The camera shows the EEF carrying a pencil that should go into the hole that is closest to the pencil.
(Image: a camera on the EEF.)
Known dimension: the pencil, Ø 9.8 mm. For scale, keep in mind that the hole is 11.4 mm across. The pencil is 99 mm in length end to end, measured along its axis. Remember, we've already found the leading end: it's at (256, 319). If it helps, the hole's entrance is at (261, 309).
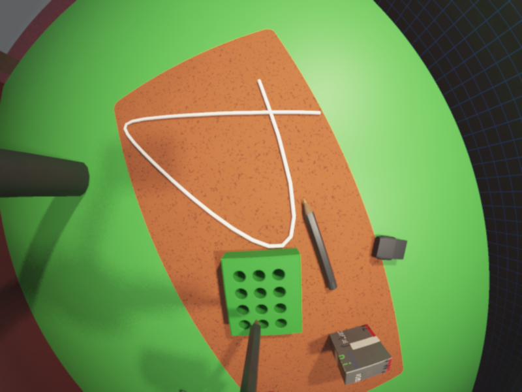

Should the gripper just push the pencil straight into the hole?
No. Move the pencil 3.4 mm right and 2.0 mm closer to the camera. Then slide it straight in.
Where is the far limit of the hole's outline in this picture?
(260, 314)
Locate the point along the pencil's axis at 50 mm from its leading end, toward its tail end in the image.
(252, 355)
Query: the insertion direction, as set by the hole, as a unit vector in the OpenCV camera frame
[0.04, 0.00, 1.00]
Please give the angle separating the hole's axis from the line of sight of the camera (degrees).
30°
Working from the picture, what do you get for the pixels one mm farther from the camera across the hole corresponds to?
0.9
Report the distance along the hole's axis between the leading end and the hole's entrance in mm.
14.8 mm
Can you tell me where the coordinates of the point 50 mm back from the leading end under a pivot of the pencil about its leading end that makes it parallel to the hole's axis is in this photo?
(252, 355)
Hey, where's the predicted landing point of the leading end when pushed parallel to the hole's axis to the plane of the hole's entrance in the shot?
(257, 311)
